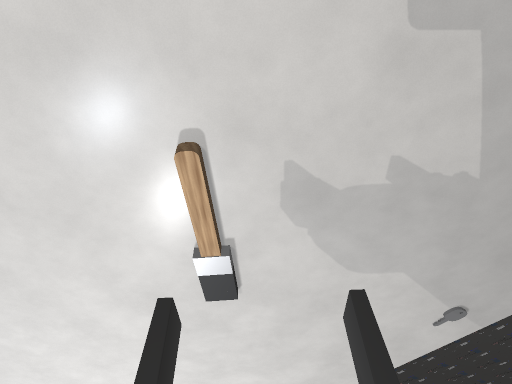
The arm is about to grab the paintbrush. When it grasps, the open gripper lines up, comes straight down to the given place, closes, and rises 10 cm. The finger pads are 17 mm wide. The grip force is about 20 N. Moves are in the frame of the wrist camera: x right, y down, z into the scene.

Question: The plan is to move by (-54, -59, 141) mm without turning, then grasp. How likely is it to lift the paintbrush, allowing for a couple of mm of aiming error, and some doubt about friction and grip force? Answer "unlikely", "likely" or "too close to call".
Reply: likely

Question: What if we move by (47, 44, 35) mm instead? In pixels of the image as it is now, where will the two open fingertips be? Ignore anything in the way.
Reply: (300, 383) and (431, 377)

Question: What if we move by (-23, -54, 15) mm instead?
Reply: (128, 160) and (277, 153)

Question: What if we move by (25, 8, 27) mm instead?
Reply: (251, 307) and (388, 301)

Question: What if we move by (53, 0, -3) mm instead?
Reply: (334, 315) and (507, 307)

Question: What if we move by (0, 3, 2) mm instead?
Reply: (178, 320) and (344, 313)

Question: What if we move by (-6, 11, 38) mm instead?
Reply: (183, 308) and (311, 302)
